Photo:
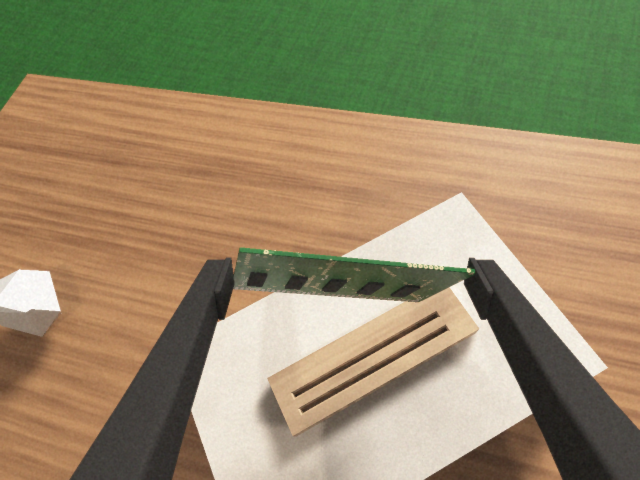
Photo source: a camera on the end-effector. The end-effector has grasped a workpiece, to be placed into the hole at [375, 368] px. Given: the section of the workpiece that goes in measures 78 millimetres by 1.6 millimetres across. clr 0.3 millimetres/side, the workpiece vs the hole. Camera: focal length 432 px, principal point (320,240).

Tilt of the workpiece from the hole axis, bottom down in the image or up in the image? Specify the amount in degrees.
up, 5°
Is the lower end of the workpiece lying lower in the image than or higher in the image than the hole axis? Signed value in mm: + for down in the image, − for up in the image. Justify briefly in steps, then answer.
Bottom at (329,294), hole at (375,368)
Gap along the axis ≈ 44.2 mm
Pushed straight in, it lands at (339,323)
Its miss has a component of 46.6 px up in the image
Scale that way ≈ 2.09 px/mm
Offset = 46.6 / 2.09 = 22.3 mm
Final answer: -22.3
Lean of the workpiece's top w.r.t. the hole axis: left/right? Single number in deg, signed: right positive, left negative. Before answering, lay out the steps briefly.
Bottom at (329,294)
30 mm back along its center line: (352,273)
If it were straight, that would be at (319,265)
The difference has a component of 31.7 px right
At about 2.92 px/mm, that's 31.7 / 2.92 = 10.9 mm
Its top leans asin(10.9 / 30) = 21° that way, so its bottom points left
Final answer: 21
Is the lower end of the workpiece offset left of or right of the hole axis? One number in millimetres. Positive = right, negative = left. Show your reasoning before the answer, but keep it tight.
Bottom at (329,294), hole at (375,368)
Gap along the axis ≈ 44.2 mm
Pushed straight in, it lands at (339,323)
Its miss has a component of 34.4 px left
Scale that way ≈ 2.08 px/mm
Offset = 34.4 / 2.08 = 16.5 mm
Final answer: -16.5
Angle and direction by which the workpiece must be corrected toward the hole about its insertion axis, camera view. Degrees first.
28° counterclockwise
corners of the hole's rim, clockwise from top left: (302,407), (443,327), (445,331), (304,412)
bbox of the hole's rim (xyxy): [302, 327, 445, 412]
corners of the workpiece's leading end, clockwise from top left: (235,285), (414,298), (414,302), (235,289)
